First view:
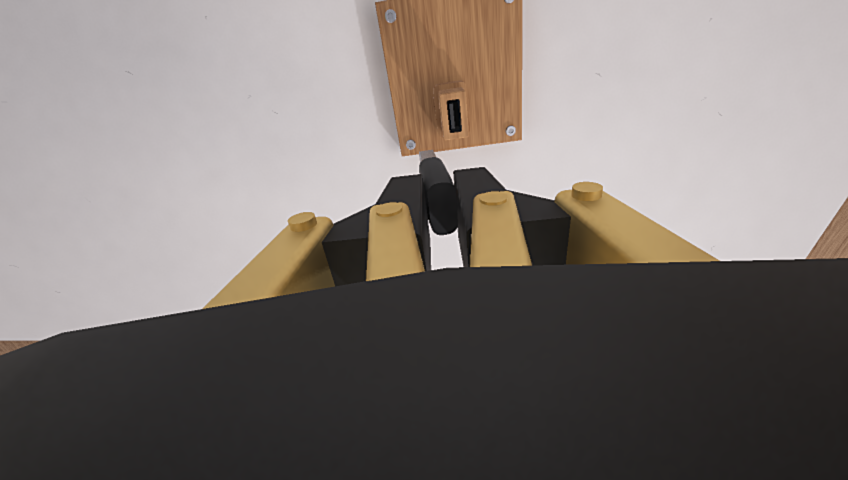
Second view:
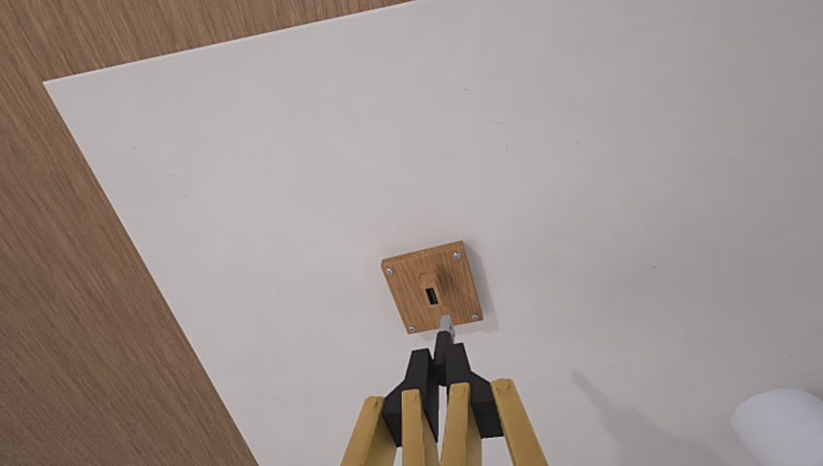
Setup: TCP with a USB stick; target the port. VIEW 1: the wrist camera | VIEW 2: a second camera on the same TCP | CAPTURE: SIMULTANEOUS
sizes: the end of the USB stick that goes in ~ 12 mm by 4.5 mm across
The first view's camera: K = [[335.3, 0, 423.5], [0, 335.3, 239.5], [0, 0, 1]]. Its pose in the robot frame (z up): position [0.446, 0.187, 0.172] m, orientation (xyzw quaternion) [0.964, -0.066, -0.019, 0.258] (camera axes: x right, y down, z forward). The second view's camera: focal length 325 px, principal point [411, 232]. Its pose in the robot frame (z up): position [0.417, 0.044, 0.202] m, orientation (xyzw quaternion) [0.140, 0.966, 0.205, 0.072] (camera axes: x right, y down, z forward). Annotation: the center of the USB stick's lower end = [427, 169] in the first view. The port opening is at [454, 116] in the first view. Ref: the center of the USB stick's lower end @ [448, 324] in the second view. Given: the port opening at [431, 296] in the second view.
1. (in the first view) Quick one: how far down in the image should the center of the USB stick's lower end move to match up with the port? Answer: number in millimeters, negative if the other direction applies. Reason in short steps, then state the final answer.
Tip at [427, 169], port at [454, 116]
Gap along the axis ≈ 38.6 mm
Pushed straight in, it lands at [427, 139]
Its miss has a component of 23.3 px down in the image
Scale that way ≈ 2.52 px/mm
Offset = 23.3 / 2.52 = 9.2 mm
=> -9.2

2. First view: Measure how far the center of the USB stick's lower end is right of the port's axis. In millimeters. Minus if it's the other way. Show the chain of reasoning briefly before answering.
Tip at [427, 169], port at [454, 116]
Gap along the axis ≈ 38.6 mm
Pushed straight in, it lands at [427, 139]
Its miss has a component of 26.7 px left
Scale that way ≈ 2.44 px/mm
Offset = 26.7 / 2.44 = 10.9 mm
=> -10.9

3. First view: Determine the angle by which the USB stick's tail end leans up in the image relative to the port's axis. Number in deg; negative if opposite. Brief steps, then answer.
Tip at [427, 169]
30 mm back along its center line: [442, 206]
If it were straight, that would be at [429, 209]
The difference has a component of 1.8 px up in the image
At about 3.82 px/mm, that's 1.8 / 3.82 = 0.5 mm
Its tail end leans asin(0.5 / 30) = 1° that way, so its tip points down in the image
=> 1

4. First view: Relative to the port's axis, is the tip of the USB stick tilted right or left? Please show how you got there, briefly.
Tip at [427, 169]
30 mm back along its center line: [442, 206]
If it were straight, that would be at [429, 209]
The difference has a component of 13.1 px right
At about 4.18 px/mm, that's 13.1 / 4.18 = 3.1 mm
Its tail end leans asin(3.1 / 30) = 6° that way, so its tip points left
=> Left
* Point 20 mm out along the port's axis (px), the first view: [458, 126]
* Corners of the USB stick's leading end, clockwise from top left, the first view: [418, 151], [433, 149], [436, 185], [423, 188]
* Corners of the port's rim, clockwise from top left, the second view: [425, 289], [433, 287], [438, 303], [430, 305]
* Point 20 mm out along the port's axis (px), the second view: [430, 316]
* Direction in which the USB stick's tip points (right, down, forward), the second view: [0.18, -0.44, 0.88]
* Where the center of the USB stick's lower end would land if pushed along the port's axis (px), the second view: [447, 282]

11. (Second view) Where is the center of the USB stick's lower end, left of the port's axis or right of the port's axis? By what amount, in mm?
Right, 9.6 mm

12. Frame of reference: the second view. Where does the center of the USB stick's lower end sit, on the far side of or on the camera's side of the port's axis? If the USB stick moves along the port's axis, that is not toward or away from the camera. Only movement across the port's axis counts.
Camera's side
